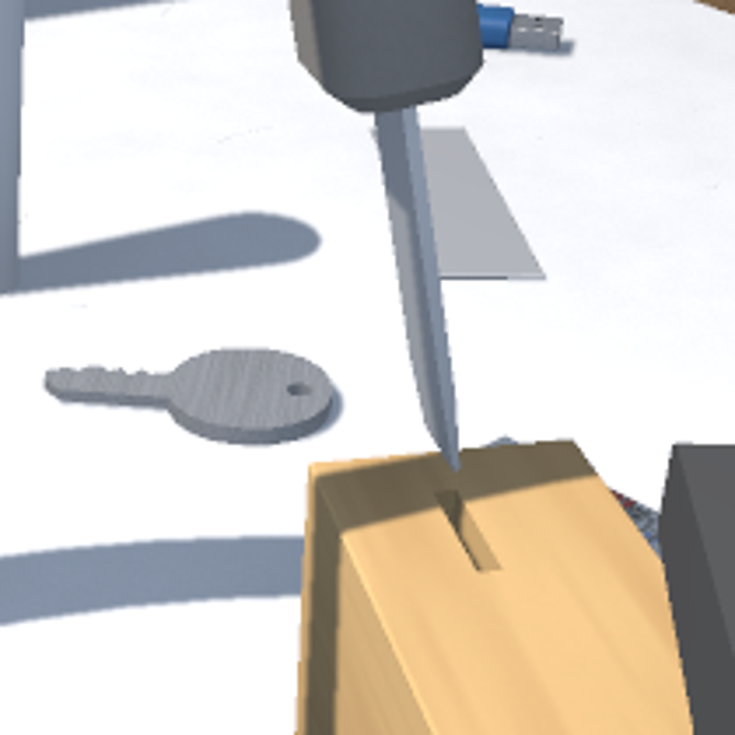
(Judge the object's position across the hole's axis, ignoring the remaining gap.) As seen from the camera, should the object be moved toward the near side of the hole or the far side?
near

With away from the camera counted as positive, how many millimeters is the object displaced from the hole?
13 mm

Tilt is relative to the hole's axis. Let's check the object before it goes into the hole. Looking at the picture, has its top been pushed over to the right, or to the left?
Left

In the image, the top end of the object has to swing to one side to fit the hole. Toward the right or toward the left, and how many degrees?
Toward the right, 12.0°

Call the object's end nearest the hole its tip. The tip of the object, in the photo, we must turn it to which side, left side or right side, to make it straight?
left

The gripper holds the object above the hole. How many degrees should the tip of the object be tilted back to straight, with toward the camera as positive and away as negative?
-2.0°

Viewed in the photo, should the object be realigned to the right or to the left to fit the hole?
Right

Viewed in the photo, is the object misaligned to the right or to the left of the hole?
Left
